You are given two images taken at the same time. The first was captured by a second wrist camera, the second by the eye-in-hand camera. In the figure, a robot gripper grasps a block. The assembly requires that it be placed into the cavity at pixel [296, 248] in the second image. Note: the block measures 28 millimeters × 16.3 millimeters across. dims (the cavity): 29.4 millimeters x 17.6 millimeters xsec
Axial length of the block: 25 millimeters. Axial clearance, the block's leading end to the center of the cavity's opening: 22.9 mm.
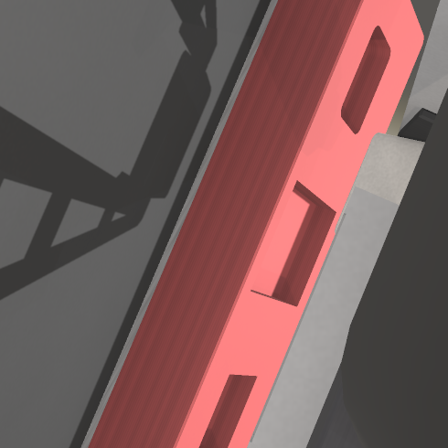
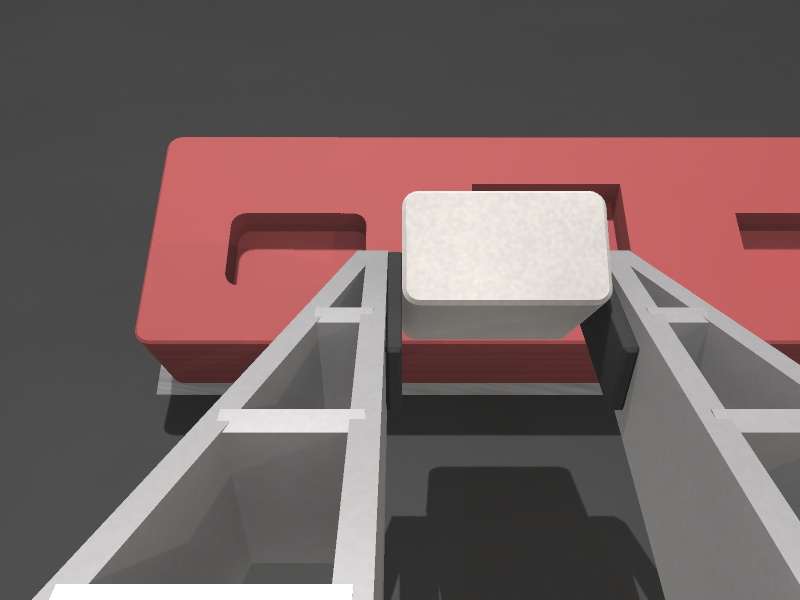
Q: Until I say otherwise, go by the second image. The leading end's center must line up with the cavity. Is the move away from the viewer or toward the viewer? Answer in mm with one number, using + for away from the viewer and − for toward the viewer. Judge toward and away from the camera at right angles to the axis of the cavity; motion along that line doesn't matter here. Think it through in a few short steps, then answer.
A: The second image: leading end at x=484, y=293, cavity at x=296, y=248
The first image: leading end at x=367, y=193, cavity at x=366, y=81
Let g be the gap along the axis, d the offset away from the second image's camera, and s the offset to the right in the second image
s ≈ 34.9 mm
In the second image it looks -15.3 mm out along the axis: 0.51 g + 0.84 d - 0.2 s = -15.3
In the first image it looks 7.1 mm out along the axis: 0.91 g + 0.4 d - 0.12 s = 7.1
Solving: g = 22.9 mm, d = -23.8 mm
Answer: +23.8
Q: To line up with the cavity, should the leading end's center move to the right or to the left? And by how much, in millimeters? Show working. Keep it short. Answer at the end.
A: Leading end at x=484, y=293, cavity at x=296, y=248
Gap along the axis ≈ 22.9 mm
Pushed straight in, it lands at x=471, y=342
Its miss has a component of 169.0 px to the right
Scale that way ≈ 4.84 px/mm
Offset = 169.0 / 4.84 = 34.9 mm
Answer: Left, 34.9 mm
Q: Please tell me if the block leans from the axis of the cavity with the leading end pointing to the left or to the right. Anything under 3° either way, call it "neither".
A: neither
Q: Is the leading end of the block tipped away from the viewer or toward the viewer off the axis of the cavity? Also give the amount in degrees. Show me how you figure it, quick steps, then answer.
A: If it were straight, the block would be seen about 27° from end-on
It's seen about 16° from end-on
Its back end leans 27 - 16 = 11° toward the viewer, so its leading end points away from the viewer
Answer: Away, 11°
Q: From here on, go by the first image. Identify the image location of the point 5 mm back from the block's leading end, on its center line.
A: x=384, y=197
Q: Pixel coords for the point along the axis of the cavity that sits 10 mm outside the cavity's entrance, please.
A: x=396, y=89
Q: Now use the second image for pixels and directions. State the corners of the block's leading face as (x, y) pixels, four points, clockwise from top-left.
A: x=405, y=250, x=561, y=250, x=566, y=337, x=405, y=337
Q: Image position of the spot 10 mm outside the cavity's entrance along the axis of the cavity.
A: x=290, y=223
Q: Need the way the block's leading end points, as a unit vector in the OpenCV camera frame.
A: [0.00, 0.25, 0.97]
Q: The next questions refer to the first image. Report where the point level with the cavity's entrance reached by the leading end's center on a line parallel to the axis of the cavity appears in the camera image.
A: x=292, y=168
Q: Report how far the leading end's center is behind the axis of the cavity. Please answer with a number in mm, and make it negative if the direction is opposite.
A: -31.1
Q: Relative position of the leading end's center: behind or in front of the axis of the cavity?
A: In front
